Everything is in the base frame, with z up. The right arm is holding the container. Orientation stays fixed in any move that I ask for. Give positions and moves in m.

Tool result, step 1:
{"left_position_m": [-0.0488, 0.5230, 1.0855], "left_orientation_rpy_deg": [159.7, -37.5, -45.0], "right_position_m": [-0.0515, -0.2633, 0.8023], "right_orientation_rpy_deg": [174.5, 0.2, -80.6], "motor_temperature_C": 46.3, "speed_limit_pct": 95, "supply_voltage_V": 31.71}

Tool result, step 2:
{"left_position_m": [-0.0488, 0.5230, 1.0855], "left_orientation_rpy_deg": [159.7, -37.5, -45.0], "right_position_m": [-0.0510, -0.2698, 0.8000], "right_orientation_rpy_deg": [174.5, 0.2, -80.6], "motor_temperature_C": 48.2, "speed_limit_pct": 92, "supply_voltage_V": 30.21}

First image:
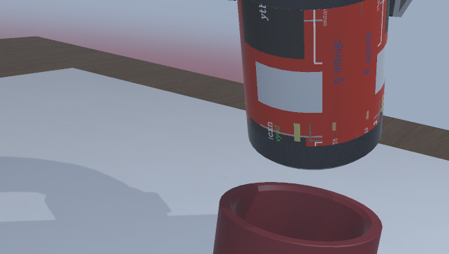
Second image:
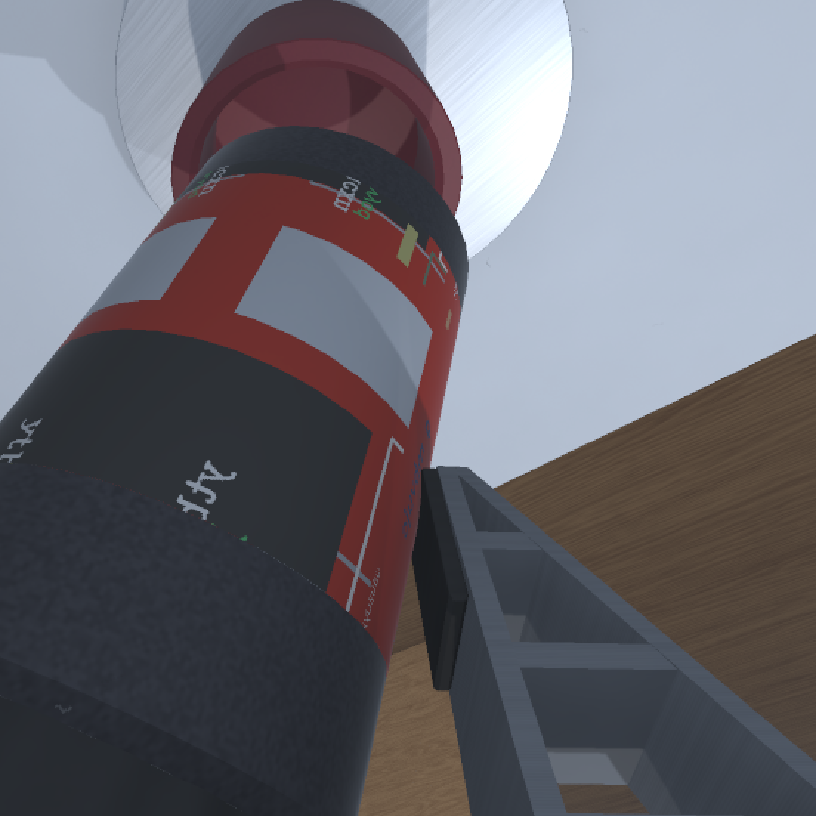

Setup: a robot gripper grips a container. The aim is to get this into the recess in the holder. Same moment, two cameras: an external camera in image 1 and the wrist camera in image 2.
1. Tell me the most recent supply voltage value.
30.21 V
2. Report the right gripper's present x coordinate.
-0.0510
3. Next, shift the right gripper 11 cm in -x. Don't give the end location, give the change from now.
[-0.1100, 0.0000, 0.0000]
